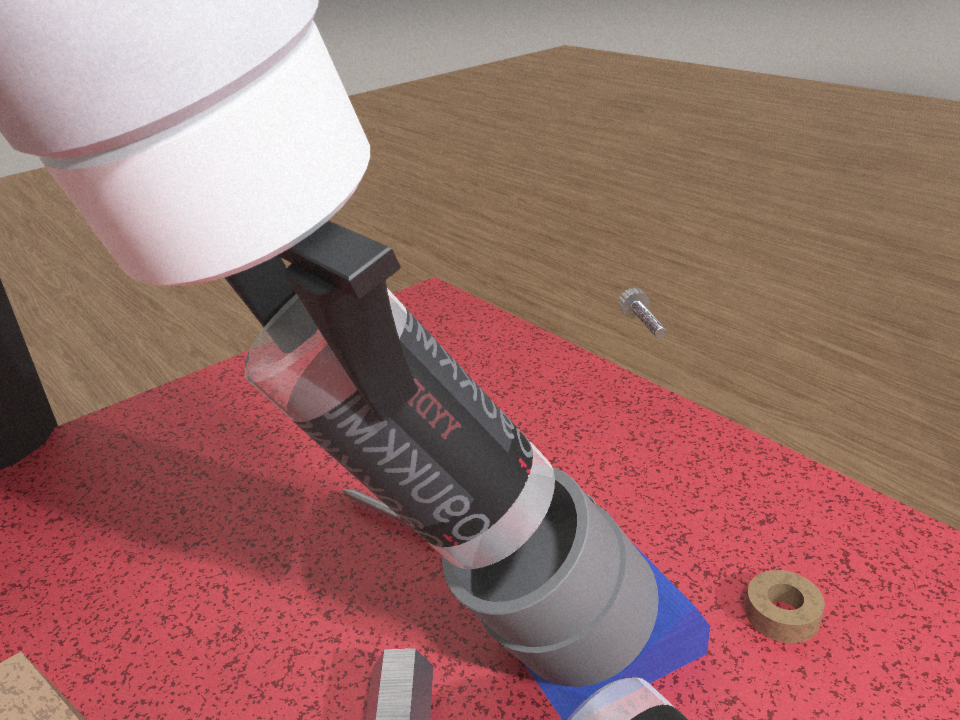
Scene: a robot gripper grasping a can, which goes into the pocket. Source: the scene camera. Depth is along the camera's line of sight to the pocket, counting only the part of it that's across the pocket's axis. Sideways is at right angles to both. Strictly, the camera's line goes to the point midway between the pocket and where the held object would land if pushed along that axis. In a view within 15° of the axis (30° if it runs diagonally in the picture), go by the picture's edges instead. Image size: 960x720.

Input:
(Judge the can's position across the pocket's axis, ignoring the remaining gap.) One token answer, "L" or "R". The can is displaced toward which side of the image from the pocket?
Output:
R
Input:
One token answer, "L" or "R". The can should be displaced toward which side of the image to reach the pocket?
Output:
L
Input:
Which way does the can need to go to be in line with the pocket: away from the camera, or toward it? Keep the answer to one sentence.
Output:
It needs to go toward the camera.
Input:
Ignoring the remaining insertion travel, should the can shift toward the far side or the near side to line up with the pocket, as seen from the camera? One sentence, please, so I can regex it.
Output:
It should shift toward the near side.
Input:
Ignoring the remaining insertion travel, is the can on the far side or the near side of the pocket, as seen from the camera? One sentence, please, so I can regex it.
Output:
It is on the far side.
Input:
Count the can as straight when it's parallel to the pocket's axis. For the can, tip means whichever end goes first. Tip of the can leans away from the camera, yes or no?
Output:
No
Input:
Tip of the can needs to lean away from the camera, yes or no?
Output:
Yes
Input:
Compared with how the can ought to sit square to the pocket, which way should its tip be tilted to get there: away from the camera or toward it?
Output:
Away from the camera
